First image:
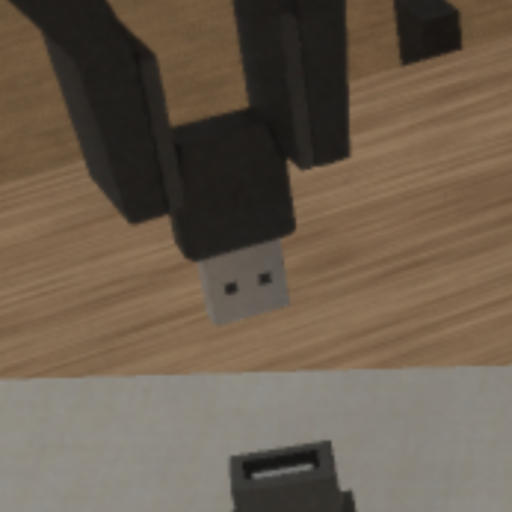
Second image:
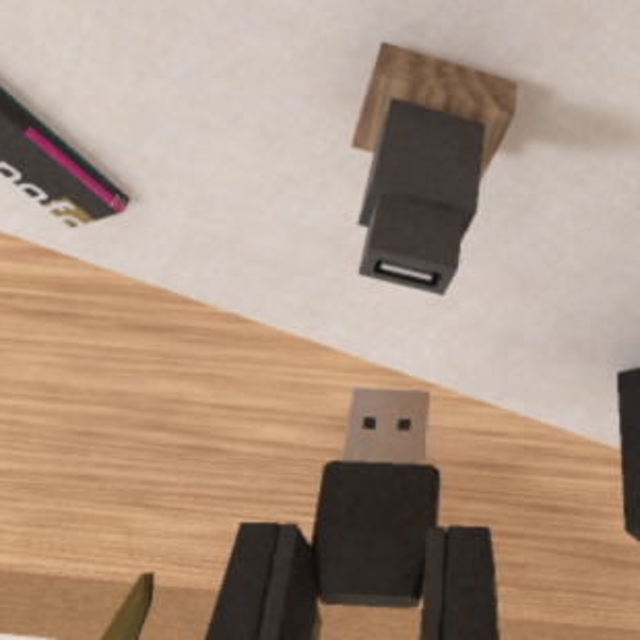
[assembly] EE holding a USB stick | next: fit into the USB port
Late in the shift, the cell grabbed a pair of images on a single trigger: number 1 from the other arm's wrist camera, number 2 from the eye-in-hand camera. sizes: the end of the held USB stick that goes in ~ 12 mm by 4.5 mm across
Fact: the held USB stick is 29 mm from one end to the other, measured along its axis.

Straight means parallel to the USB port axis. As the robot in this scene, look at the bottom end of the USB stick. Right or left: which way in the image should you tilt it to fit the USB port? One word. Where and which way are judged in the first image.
right

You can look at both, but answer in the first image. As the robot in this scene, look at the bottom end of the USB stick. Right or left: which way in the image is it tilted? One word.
left

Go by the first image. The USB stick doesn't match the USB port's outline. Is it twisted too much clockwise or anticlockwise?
anticlockwise

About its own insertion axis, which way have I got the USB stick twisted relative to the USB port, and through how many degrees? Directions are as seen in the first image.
Counterclockwise, through 17 degrees.

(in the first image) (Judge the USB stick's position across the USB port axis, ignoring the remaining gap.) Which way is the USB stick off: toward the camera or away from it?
Away from the camera, 4.5 mm.
